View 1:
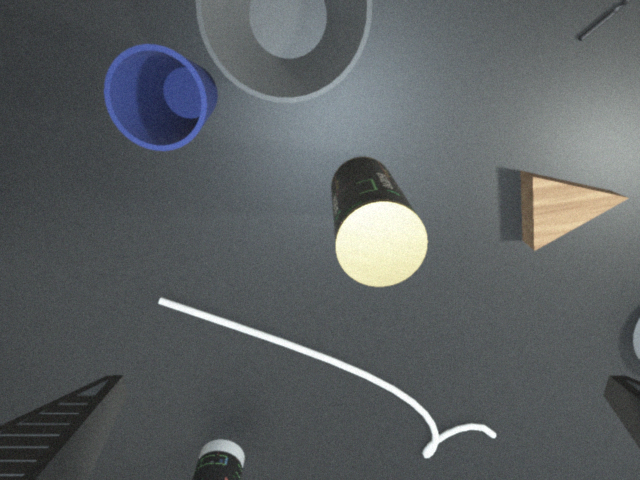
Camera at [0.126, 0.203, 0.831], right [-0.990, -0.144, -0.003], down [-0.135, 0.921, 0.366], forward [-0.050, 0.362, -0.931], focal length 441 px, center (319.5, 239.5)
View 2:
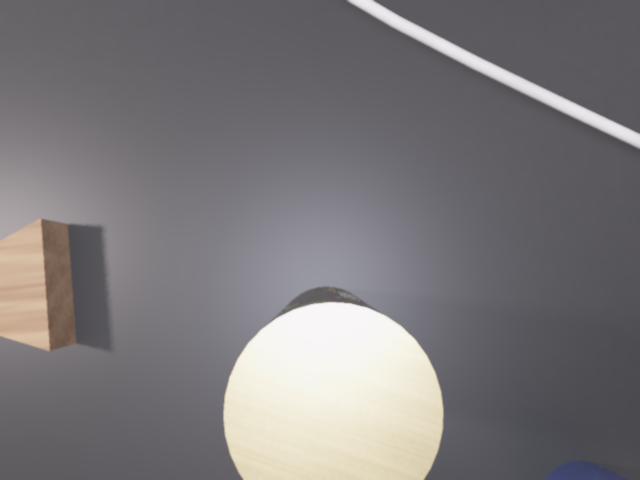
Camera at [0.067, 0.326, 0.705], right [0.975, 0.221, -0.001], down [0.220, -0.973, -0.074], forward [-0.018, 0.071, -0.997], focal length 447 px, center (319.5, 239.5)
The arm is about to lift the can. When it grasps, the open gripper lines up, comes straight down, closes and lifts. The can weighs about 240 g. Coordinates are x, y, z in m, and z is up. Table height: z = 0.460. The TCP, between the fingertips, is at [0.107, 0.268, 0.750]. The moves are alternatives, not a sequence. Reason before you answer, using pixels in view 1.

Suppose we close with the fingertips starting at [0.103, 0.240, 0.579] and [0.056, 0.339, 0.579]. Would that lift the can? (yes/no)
Open fingertips: [352, 143] and [397, 305]
Their height above the table: 0.119 m
Way in: clear.
The fingers overlap it by 0.015 m from their tips.
Width at the pads: 0.053 m
Once gripped, the pads press on it head-on.
Weight: about 240 g
Center of mass: [369, 210], 0.002 m horizontally from the middle of where it's gripped
The pads can hold that.
Answer: yes

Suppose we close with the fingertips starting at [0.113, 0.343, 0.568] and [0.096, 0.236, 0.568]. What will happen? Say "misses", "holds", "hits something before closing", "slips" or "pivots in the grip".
Open fingertips: [310, 291] and [364, 134]
Their height above the table: 0.108 m
Way in: clear.
The fingers overlap it by 0.026 m from their tips.
They meet a corner or a slope.
That's too steep for friction to hold.
Answer: slips

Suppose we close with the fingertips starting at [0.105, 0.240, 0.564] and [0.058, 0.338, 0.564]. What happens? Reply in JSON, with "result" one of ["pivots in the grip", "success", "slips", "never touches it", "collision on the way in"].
Open fingertips: [348, 138] and [391, 293]
Their height above the table: 0.104 m
Way in: clear.
The fingers overlap it by 0.030 m from their tips.
Width at the pads: 0.053 m
Once gripped, the pads press on it head-on.
Weight: about 240 g
Center of mass: [369, 210], 0.002 m horizontally from the middle of where it's gripped
The pads can hold that.
Answer: {"result": "success"}

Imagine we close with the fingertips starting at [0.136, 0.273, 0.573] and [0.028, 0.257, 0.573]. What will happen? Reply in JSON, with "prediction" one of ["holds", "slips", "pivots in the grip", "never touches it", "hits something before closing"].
Open fingertips: [288, 188] and [469, 188]
Their height above the table: 0.113 m
Way in: clear.
The fingers overlap it by 0.021 m from their tips.
They meet a corner or a slope.
That's too steep for friction to hold.
Answer: {"prediction": "slips"}

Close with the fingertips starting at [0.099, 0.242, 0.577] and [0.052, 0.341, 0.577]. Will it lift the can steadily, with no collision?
Open fingertips: [358, 147] and [402, 306]
Their height above the table: 0.117 m
Way in: clear.
The fingers overlap it by 0.017 m from their tips.
Width at the pads: 0.052 m
Once gripped, the pads press on it head-on.
Weight: about 240 g
Center of mass: [369, 210], 0.003 m horizontally from the middle of where it's gripped
The pads can hold that.
Answer: Yes

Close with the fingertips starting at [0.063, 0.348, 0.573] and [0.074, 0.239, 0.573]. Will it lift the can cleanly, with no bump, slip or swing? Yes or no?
Open fingertips: [382, 311] and [401, 147]
Their height above the table: 0.113 m
Way in: clear.
The fingers overlap it by 0.021 m from their tips.
Width at the pads: 0.051 m
Once gripped, the pads press on it about 5° from head-on.
Weight: about 240 g
Center of mass: [369, 210], 0.009 m horizontally from the middle of where it's gripped
The pads can hold that.
Answer: Yes
